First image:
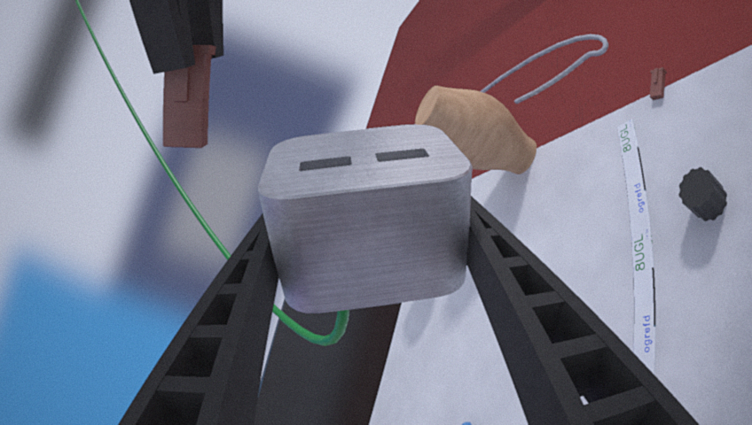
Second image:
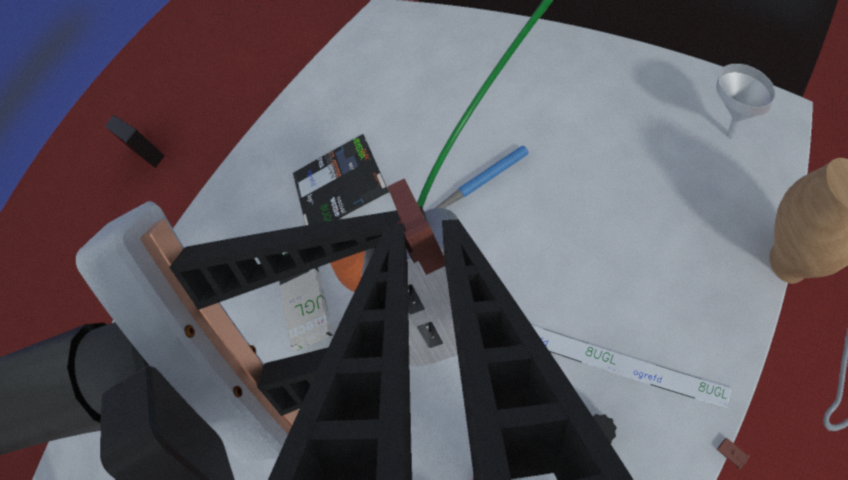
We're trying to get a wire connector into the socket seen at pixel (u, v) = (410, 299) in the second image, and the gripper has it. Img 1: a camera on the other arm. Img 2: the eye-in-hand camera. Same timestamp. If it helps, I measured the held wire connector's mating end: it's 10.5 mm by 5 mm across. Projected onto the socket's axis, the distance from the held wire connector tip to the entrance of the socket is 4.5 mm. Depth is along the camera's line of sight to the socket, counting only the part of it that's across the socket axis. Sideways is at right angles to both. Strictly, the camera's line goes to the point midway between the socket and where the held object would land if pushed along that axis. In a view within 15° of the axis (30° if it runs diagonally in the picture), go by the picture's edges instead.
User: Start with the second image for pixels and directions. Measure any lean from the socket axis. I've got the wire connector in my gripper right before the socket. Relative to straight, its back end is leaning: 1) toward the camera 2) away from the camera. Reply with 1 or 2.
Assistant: 2
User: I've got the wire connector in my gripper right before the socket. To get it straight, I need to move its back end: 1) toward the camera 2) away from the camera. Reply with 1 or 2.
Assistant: 1
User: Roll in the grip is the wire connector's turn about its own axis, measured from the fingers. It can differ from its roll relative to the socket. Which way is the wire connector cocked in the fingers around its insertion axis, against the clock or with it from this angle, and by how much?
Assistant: Against the clock, 17.4°
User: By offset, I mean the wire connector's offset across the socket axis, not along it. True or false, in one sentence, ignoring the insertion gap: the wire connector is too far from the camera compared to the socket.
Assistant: False, it is not too far from the camera.
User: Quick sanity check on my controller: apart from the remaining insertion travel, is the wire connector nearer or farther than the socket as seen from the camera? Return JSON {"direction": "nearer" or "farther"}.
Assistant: {"direction": "nearer"}
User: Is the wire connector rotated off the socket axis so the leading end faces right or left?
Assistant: left
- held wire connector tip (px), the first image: x=185, y=145
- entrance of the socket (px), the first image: x=325, y=163
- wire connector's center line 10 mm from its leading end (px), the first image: x=185, y=104
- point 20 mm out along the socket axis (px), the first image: x=313, y=67
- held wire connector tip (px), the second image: x=403, y=197
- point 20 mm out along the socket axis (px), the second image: x=411, y=343
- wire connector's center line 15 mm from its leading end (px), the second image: x=417, y=228
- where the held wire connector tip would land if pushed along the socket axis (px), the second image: x=403, y=190
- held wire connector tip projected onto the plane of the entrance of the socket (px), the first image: x=189, y=163
